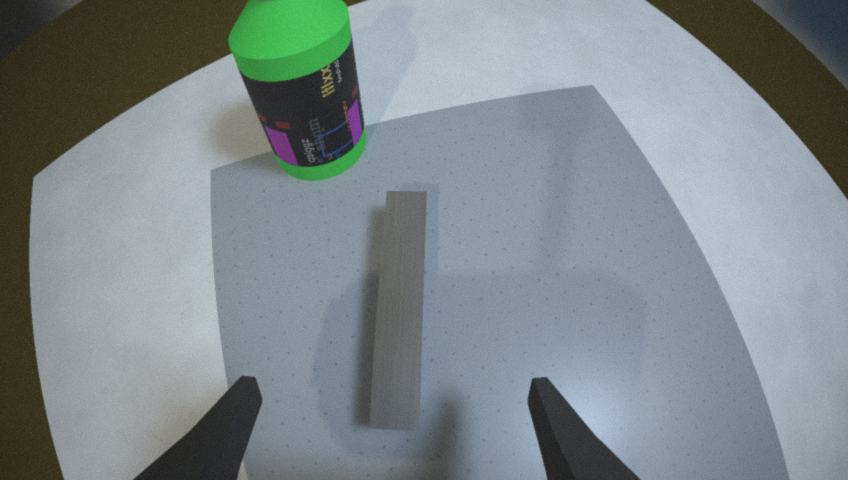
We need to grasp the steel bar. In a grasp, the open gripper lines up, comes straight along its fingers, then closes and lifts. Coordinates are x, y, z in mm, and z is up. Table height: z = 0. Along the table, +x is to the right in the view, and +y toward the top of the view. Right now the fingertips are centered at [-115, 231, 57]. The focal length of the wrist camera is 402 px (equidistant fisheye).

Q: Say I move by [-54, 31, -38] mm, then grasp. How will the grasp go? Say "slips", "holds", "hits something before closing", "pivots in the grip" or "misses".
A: hits something before closing
